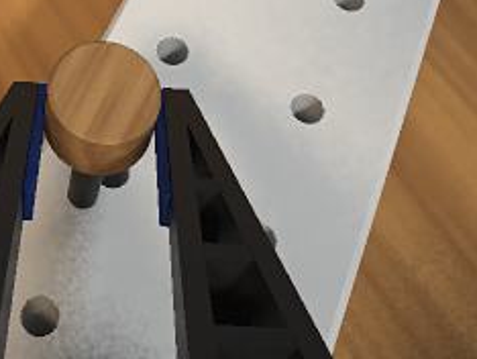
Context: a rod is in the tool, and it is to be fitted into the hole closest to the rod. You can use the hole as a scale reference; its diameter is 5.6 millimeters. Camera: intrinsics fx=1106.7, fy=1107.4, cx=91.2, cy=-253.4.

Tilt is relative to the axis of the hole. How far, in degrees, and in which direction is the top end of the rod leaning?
5.2° to the right
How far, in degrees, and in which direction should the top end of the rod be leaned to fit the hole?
5.2° to the left
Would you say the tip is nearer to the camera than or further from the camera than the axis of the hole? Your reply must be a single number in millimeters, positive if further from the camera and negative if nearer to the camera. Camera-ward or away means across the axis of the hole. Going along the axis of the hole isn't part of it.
-5.5
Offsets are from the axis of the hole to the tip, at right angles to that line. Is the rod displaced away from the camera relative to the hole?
No
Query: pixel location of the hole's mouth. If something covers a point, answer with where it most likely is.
(112, 170)
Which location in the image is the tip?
(82, 194)
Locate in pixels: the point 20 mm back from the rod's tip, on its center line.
(96, 129)
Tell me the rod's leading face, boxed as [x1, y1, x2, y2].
[67, 179, 97, 209]
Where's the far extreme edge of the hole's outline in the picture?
(112, 154)
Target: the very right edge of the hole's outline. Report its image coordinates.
(129, 171)
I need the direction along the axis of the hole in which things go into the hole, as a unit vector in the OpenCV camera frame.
[-0.01, 0.74, 0.67]
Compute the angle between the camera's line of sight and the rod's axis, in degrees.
26.0
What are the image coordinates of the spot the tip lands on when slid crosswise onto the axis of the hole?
(112, 162)
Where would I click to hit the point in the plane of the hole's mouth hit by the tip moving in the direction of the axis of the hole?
(82, 202)
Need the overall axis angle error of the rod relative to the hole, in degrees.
5.2
